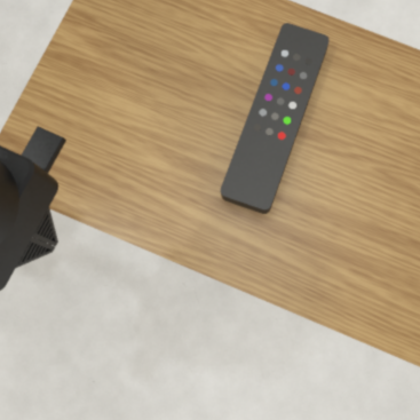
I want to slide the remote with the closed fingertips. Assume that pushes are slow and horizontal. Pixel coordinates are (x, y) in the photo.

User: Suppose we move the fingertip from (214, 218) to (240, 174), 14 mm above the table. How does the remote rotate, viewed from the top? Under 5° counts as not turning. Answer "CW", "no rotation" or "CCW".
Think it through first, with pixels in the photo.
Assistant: In the photo, it goes mostly up.
The center of mass is at (276, 116).
The push's line passes through the center of mass.
Pushing up, through the center of mass, slides it with almost no turn.
Answer: no rotation
